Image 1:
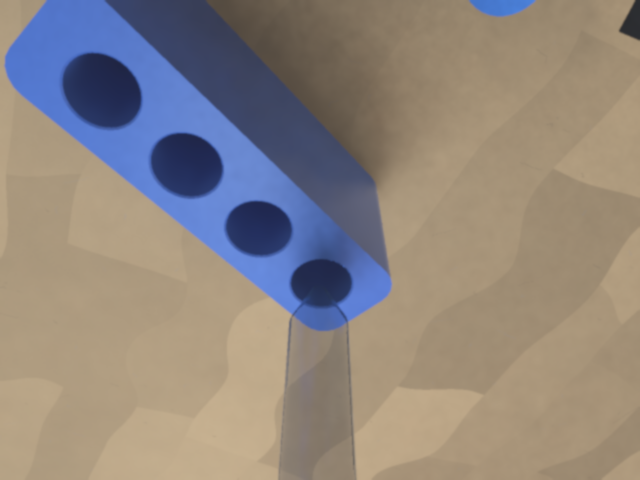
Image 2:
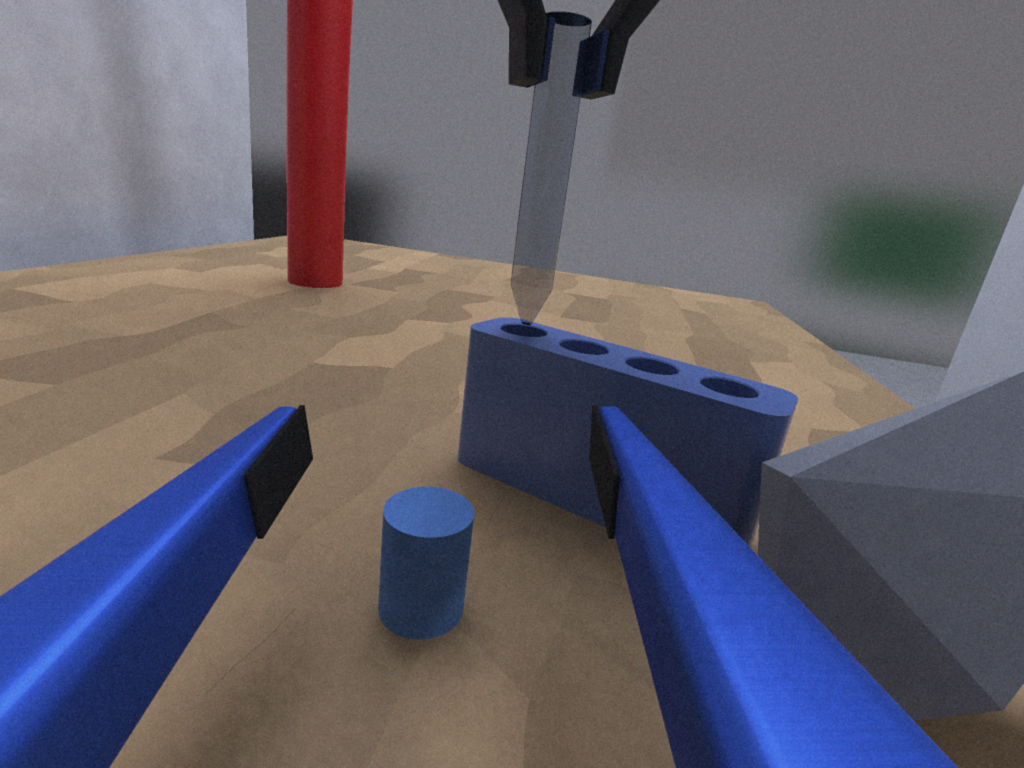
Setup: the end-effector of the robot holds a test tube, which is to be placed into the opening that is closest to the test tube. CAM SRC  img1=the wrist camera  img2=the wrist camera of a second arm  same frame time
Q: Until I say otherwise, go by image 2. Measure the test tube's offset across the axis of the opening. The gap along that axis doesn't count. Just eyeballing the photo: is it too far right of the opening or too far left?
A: It's too far right.
